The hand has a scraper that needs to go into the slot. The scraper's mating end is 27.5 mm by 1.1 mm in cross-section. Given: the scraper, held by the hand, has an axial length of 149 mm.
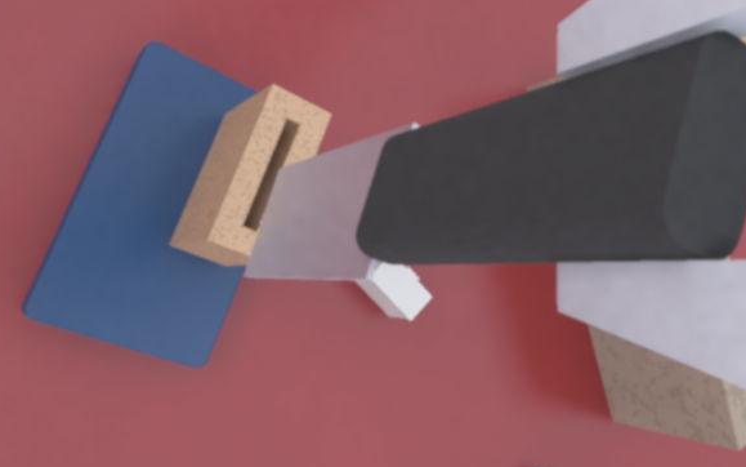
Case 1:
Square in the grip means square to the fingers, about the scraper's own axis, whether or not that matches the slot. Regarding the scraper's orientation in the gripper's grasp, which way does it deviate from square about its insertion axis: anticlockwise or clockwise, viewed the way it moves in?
Clockwise

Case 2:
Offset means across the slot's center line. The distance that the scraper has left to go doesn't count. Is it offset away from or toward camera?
Toward

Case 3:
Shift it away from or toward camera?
Away

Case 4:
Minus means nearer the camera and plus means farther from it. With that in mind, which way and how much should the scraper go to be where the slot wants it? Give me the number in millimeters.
+8.5 mm

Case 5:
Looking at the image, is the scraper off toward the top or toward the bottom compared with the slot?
It's off toward the bottom of the image.

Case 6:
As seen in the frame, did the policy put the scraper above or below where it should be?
Below

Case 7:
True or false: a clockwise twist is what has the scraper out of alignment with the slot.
False
